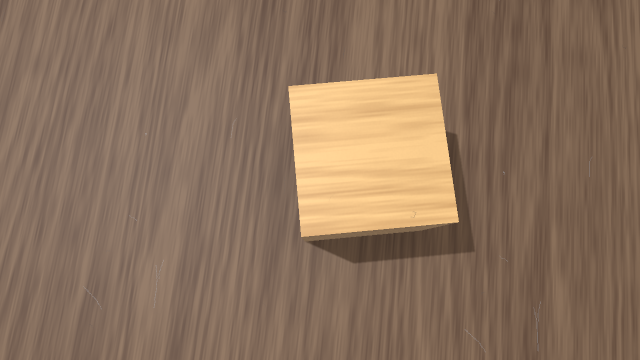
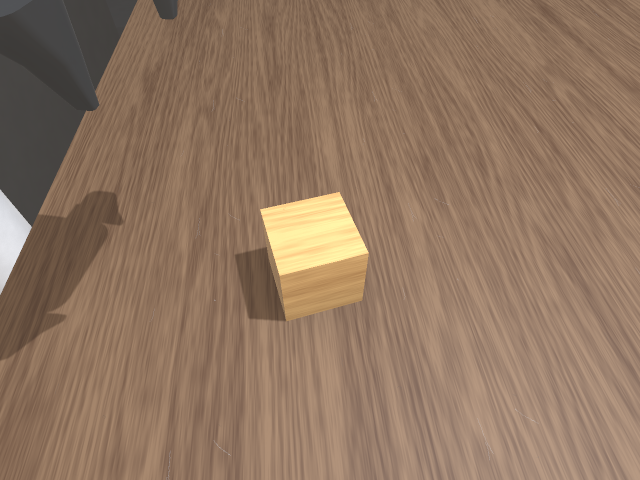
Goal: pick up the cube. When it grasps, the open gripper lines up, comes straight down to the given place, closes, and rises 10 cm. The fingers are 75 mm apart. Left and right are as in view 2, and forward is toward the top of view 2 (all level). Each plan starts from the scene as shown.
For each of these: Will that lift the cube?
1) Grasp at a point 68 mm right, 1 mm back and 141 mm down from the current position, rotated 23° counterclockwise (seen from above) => Yes.
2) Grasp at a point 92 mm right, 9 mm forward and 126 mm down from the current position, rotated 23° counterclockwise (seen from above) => Yes.
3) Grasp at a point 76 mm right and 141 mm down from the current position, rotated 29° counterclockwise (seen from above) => Yes.
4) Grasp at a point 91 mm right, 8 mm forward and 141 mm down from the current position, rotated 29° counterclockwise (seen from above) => Yes.
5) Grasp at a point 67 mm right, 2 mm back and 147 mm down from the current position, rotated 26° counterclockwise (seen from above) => Yes.
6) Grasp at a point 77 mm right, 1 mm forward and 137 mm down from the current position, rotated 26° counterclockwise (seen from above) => Yes.
